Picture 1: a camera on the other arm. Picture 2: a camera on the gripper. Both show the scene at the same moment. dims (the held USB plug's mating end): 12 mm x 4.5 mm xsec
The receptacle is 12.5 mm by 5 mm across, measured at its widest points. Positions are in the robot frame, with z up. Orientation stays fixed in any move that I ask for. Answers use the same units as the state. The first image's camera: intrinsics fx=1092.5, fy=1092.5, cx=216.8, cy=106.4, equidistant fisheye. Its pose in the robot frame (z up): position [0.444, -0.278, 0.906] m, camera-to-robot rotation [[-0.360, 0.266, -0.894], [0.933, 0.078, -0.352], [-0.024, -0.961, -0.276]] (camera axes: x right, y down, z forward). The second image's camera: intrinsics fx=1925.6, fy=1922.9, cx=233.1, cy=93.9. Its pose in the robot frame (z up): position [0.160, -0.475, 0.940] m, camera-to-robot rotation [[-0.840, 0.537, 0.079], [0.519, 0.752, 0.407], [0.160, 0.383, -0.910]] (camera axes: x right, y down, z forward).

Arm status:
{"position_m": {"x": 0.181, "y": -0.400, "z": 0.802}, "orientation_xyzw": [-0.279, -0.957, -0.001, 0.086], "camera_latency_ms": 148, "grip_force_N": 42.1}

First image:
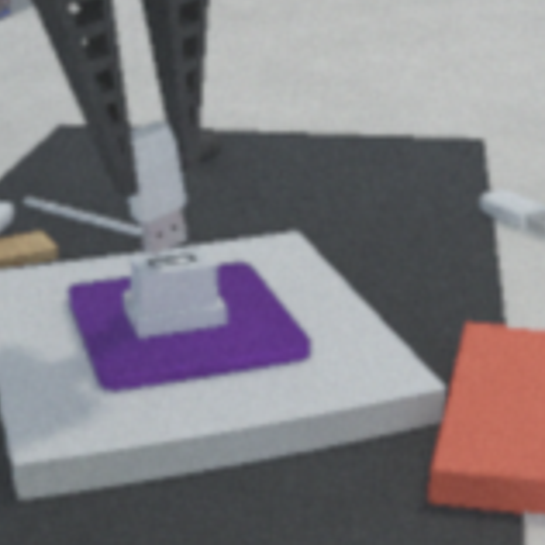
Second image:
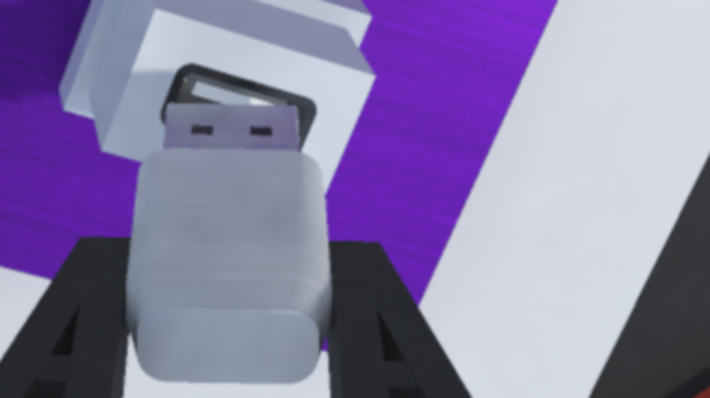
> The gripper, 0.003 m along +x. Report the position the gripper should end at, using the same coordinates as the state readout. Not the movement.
{"x": 0.184, "y": -0.400, "z": 0.802}

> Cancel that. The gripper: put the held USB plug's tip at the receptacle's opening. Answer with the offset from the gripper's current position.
{"x": -0.001, "y": 0.002, "z": -0.005}
